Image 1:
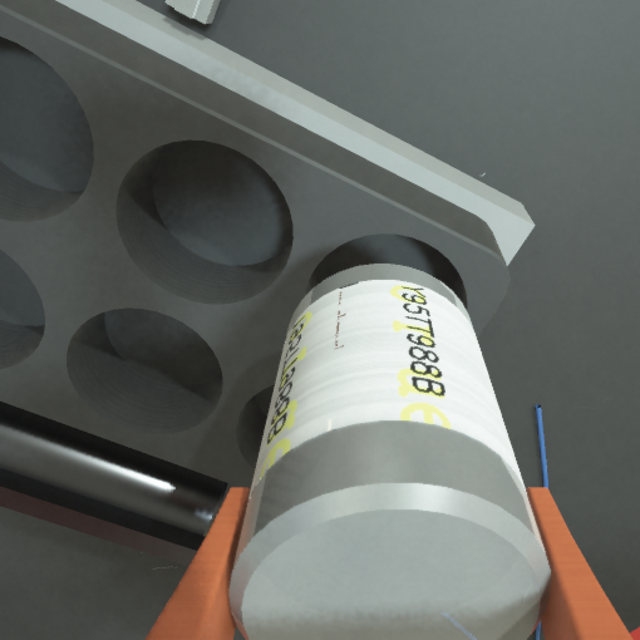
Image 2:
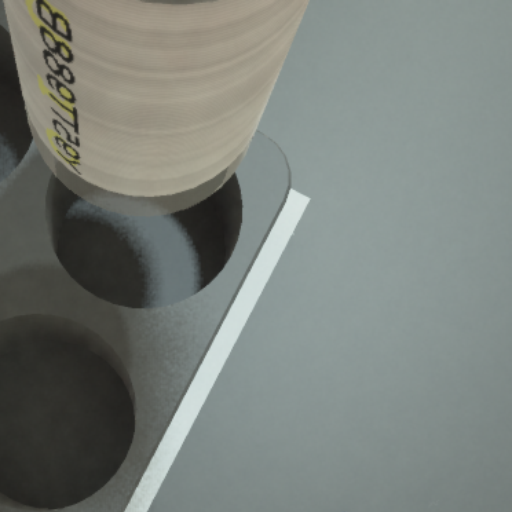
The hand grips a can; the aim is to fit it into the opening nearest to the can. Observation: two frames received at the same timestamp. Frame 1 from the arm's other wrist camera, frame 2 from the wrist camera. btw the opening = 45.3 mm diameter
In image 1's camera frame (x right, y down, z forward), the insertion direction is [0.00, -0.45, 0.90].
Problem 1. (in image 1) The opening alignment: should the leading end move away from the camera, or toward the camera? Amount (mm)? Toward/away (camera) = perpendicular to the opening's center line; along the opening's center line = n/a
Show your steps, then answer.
Image 1: leading end at (380, 343), opening at (385, 309)
Image 2: leading end at (141, 107), opening at (143, 209)
Let g be the gap along the axis, d the offset away from image 1's camera, and s the offset to the right in image 1
s ≈ -1.1 mm
In image 1 it looks 7.8 mm out along the axis: 0.5 g + 0.87 d + 0.01 s = 7.8
In image 2 it looks 17.2 mm out along the axis: 0.41 g - 0.91 d + 0.03 s = 17.2
Solving: g = 27.2 mm, d = -6.7 mm
=> away, 6.7 mm
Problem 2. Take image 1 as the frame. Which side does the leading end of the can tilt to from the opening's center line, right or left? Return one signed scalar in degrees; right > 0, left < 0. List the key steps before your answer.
Leading end at (380, 343)
50 mm back along its center line: (388, 524)
If it were straight, that would be at (376, 525)
The difference has a component of 12.3 px right
At about 6.62 px/mm, that's 12.3 / 6.62 = 1.9 mm
Its back end leans asin(1.9 / 50) = 2° that way, so its leading end points left
=> -2
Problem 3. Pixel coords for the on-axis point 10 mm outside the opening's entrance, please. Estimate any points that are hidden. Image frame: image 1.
(385, 328)
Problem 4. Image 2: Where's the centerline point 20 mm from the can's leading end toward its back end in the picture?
(149, 26)
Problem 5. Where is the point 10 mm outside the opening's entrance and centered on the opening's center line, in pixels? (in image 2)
(144, 188)
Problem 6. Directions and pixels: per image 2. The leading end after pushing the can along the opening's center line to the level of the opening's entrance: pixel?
(139, 180)
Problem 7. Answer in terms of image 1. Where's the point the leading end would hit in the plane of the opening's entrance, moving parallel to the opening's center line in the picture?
(381, 288)
